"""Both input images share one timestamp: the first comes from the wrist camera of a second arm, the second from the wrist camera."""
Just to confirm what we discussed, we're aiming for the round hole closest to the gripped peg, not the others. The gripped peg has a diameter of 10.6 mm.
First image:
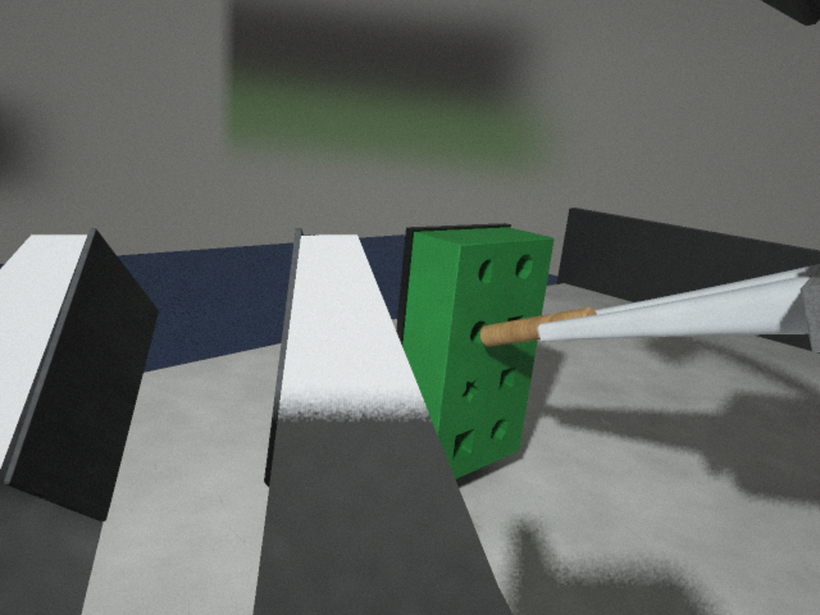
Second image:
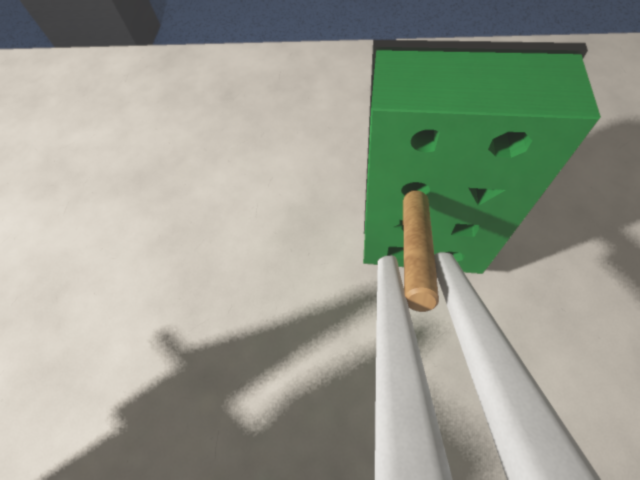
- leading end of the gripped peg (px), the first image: [486, 336]
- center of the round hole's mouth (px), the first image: [478, 332]
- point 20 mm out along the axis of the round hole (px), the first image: [509, 345]
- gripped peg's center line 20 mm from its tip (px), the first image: [516, 331]
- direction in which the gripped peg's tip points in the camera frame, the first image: [-0.62, 0.17, 0.77]
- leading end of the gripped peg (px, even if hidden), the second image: [415, 200]
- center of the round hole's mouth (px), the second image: [415, 190]
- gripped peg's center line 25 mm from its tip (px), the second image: [417, 233]
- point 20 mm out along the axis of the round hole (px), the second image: [415, 229]
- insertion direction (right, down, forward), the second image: [0.13, -0.87, 0.48]
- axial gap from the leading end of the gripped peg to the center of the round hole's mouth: 5 mm
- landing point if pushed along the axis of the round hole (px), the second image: [415, 191]
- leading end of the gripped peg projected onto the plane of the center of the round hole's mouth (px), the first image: [479, 333]
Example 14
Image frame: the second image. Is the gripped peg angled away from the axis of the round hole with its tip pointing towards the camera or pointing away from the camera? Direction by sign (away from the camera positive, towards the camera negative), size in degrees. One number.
25
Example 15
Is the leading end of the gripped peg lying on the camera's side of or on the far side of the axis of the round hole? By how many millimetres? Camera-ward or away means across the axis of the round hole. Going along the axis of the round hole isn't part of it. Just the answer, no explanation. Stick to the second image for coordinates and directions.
0 mm
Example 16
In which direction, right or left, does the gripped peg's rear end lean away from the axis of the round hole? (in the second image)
right
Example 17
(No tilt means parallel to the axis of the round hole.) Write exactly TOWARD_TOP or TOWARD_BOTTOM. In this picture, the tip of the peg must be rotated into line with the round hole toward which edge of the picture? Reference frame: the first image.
TOWARD_TOP
